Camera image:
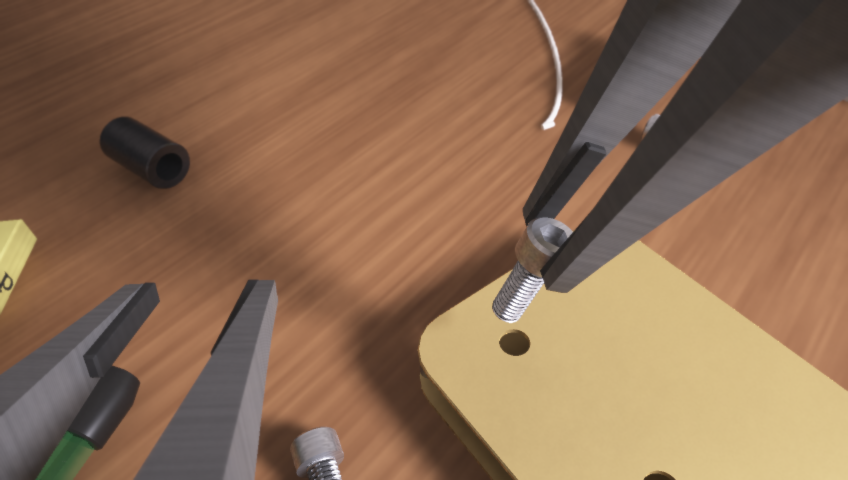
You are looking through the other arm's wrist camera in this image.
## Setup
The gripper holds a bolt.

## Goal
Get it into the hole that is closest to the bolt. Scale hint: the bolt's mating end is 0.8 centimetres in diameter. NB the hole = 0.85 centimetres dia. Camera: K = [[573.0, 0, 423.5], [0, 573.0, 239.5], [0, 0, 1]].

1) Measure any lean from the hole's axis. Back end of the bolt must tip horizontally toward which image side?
Left
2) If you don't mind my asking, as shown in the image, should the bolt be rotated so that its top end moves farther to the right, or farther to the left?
Its top end should move 17° farther to the left.
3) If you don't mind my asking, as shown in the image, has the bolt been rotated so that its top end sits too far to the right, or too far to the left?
Its top end sits 17° too far to the right.
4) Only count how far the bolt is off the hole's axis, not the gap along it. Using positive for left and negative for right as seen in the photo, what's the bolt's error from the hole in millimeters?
+3 mm
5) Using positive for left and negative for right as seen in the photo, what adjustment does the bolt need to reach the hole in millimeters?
-3 mm
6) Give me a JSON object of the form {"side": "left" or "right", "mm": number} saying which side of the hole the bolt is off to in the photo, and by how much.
{"side": "left", "mm": 3}
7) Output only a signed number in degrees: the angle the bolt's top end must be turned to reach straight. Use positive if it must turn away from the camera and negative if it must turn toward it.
-5
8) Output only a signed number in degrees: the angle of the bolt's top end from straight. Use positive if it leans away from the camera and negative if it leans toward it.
5
